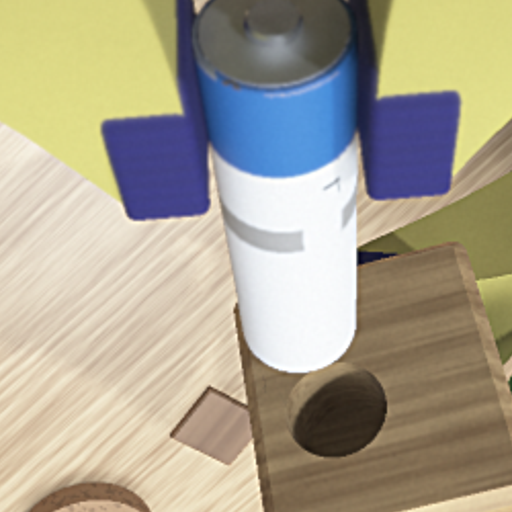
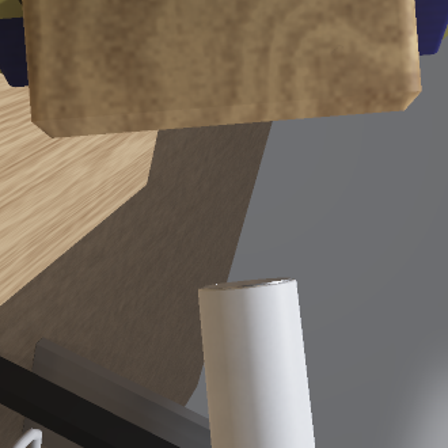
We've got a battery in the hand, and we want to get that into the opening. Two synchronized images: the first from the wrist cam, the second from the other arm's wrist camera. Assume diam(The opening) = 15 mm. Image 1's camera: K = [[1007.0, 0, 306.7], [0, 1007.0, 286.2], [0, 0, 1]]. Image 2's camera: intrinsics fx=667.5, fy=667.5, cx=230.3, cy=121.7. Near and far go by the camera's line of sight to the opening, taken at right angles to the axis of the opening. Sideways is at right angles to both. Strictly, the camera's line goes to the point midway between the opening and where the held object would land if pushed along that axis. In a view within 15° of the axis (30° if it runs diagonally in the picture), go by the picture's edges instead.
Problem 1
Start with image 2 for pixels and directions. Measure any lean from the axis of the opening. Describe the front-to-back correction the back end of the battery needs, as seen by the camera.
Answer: Leaning away from the camera
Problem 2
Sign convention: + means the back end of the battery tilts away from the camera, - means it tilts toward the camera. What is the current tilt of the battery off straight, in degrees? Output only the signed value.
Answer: -11
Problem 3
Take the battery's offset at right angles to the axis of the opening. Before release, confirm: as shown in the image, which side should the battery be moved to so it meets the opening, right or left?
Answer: Right
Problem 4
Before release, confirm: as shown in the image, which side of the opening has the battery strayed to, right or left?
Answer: Left
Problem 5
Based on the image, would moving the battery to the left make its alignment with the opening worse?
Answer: Yes
